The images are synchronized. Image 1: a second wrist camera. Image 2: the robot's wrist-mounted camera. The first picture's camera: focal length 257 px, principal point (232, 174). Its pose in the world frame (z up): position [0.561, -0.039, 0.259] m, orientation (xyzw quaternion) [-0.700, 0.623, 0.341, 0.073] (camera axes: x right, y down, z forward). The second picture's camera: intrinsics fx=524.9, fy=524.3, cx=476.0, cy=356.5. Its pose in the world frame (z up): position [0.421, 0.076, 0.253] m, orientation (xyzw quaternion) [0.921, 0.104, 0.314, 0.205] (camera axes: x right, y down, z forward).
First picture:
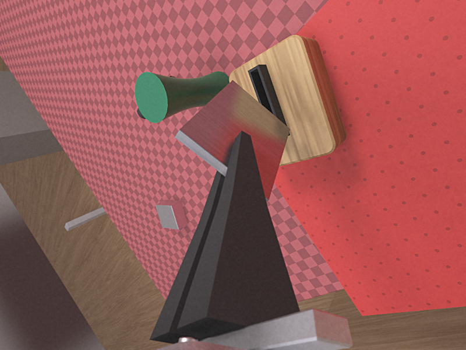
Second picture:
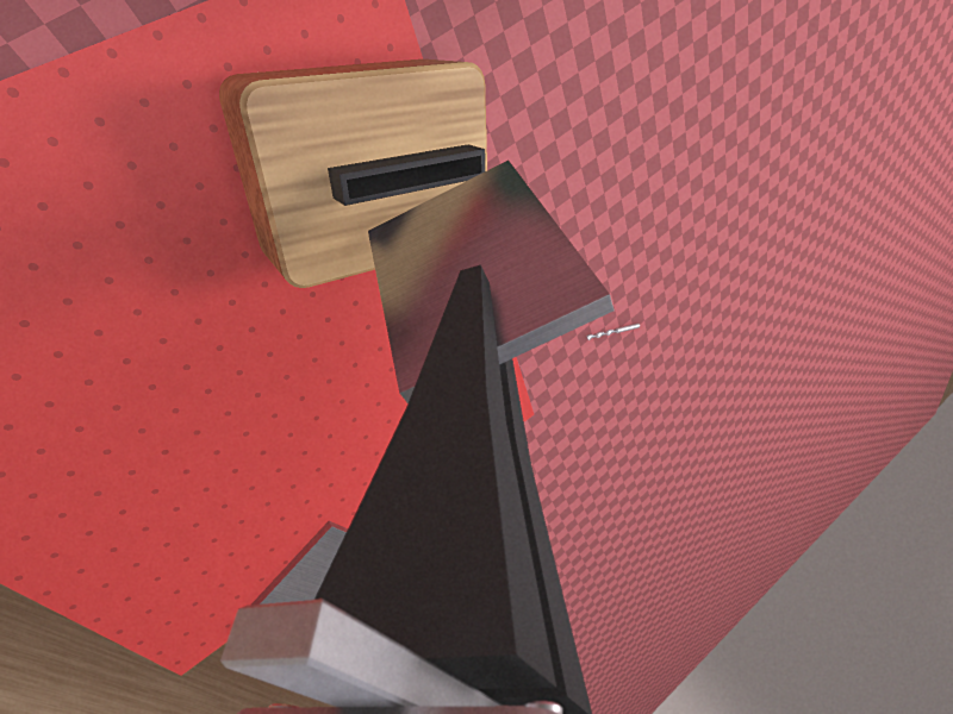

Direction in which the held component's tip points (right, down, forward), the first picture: [0.30, -0.56, 0.77]
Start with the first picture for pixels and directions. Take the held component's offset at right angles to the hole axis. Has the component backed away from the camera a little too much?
No
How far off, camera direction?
5.6 mm too close to the camera.
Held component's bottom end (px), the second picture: (440, 202)
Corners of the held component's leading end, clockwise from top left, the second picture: (367, 230), (508, 159), (513, 173), (375, 242)
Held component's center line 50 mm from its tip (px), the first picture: (242, 135)
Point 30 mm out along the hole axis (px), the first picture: (247, 109)
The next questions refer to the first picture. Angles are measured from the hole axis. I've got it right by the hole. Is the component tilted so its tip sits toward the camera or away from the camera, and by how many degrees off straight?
Tip away from the camera, 12°
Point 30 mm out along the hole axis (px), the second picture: (456, 192)
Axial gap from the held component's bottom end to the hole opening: 20.8 mm
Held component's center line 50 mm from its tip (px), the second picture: (471, 272)
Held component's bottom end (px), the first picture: (259, 107)
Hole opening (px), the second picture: (418, 176)
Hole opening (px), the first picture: (265, 104)
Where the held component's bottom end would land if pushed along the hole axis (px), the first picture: (271, 104)
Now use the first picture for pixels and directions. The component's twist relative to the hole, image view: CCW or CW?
CCW
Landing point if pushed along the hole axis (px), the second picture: (415, 190)
